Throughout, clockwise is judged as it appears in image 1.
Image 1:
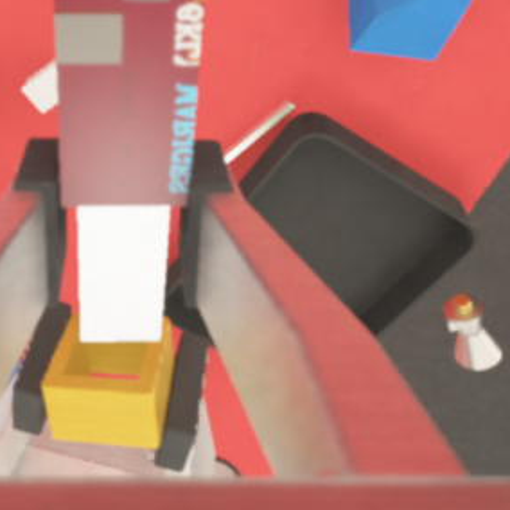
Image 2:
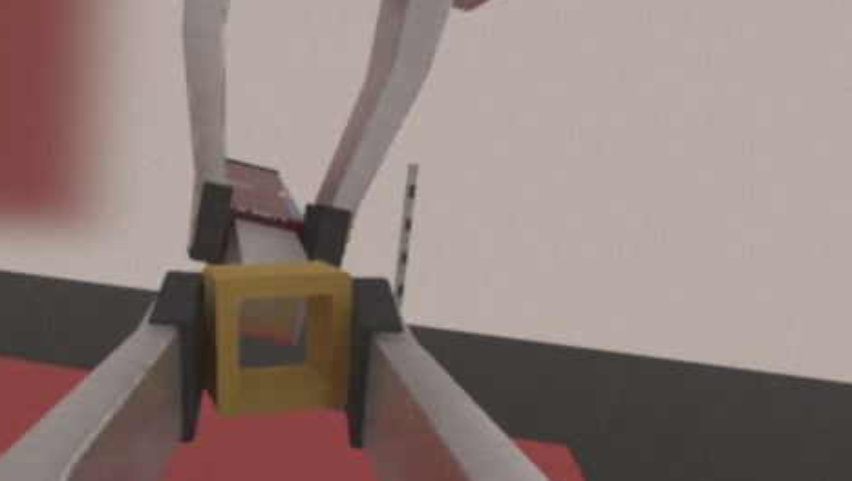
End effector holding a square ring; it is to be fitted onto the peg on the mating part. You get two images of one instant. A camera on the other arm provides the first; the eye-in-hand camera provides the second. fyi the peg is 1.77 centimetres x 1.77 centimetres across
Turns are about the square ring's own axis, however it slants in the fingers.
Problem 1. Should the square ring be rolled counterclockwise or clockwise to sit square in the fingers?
counterclockwise
